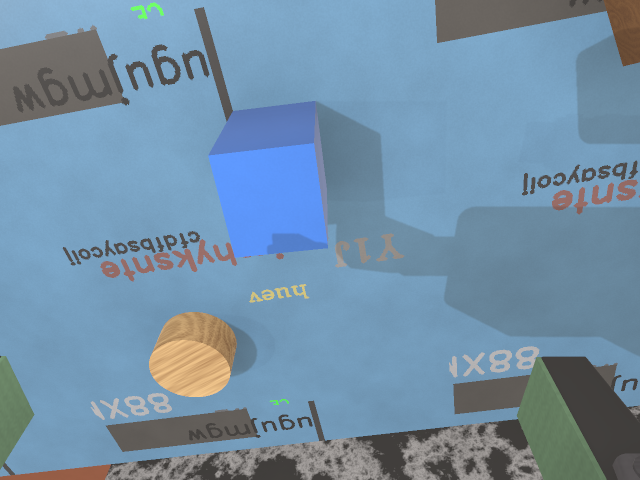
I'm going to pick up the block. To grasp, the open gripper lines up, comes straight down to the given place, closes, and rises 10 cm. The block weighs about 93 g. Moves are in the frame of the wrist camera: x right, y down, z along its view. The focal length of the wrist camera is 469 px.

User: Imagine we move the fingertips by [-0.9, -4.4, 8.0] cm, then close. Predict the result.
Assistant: The fingers miss it, and close on air.

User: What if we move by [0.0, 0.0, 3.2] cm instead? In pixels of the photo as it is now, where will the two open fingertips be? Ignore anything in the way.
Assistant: [95, 349] and [474, 350]
